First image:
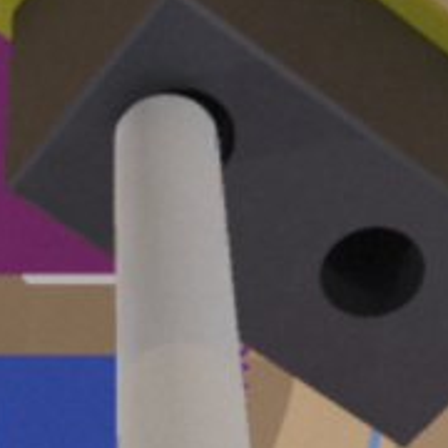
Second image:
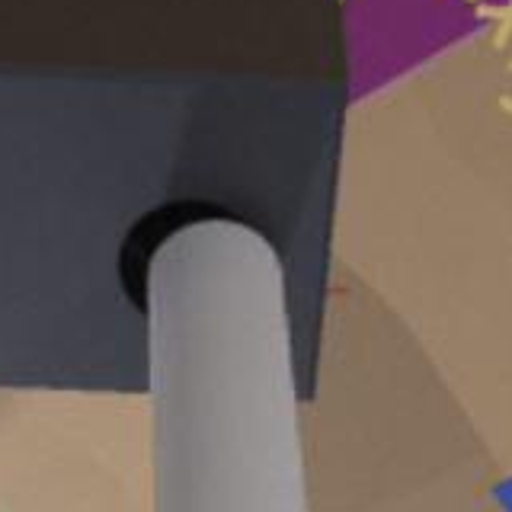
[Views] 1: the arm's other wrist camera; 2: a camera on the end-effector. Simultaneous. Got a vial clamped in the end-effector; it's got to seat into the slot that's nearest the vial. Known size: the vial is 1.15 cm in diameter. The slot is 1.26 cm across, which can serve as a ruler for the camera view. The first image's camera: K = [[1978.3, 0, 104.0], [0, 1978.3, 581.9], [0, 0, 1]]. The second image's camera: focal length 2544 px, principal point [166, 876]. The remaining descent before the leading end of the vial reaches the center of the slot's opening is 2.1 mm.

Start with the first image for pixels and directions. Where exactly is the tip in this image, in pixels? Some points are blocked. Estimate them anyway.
[165, 139]

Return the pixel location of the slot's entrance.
[180, 139]

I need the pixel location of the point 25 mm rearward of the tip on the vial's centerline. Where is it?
[172, 251]

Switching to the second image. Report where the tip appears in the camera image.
[213, 276]

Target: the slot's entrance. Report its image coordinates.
[189, 265]

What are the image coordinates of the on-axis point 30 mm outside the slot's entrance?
[193, 457]

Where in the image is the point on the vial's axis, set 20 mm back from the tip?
[222, 402]

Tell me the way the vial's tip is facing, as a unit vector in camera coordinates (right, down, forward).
[-0.02, -0.68, 0.73]

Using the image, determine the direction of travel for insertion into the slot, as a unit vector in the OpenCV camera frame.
[0.00, -0.68, 0.74]

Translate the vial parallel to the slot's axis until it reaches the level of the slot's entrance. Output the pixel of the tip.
[213, 264]

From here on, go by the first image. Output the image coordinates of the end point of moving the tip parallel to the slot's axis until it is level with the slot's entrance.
[164, 130]

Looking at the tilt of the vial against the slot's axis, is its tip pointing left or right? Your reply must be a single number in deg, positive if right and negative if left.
1

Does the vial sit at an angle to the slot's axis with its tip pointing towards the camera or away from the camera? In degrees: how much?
1 degree away

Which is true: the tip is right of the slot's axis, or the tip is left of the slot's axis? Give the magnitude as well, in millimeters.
1.7 mm left

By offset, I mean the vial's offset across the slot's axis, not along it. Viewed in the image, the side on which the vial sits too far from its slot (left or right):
Left

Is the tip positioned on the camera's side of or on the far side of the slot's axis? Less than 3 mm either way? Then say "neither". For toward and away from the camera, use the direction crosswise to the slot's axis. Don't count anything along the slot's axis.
neither

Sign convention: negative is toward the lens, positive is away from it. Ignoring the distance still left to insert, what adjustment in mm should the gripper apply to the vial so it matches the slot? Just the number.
1.3

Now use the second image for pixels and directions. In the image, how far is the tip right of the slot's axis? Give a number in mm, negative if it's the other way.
2.1

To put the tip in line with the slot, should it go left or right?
left

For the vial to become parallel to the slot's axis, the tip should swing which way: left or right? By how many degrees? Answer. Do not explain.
1 degree right
